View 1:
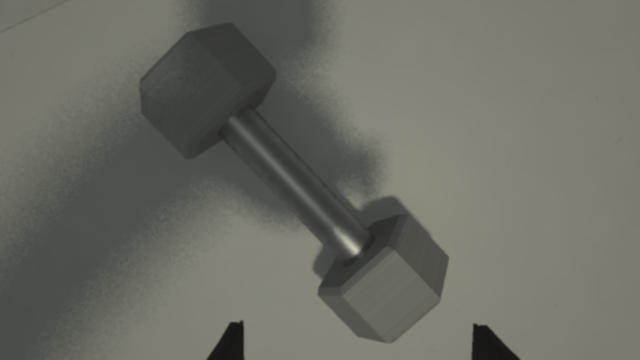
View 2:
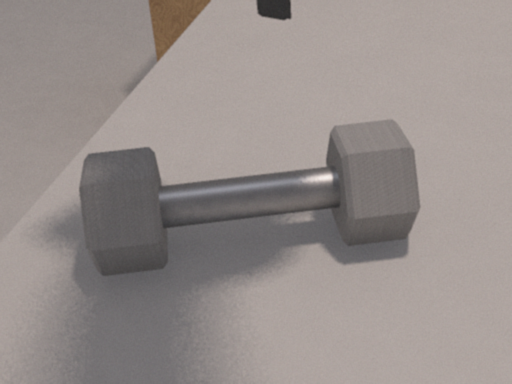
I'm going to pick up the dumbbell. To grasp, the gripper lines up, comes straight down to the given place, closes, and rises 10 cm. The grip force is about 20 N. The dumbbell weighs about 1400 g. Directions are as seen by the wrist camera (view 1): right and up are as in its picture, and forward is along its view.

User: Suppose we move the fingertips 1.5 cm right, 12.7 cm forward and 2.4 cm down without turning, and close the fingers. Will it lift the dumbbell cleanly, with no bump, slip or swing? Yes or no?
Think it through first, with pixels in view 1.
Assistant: Open fingertips: (308, 302) and (421, 304)
Their height above the table: 1.9 cm
Way in: clear.
The fingers overlap it by 4.1 cm from their tips.
They meet a corner or a slope.
That's too steep for friction to hold.
Answer: No

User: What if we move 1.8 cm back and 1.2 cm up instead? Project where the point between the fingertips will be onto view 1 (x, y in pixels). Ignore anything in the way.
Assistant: (363, 330)

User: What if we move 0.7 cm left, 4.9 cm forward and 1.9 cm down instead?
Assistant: (330, 346)

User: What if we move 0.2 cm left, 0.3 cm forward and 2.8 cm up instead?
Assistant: (351, 251)

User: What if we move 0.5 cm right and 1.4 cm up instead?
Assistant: (374, 300)
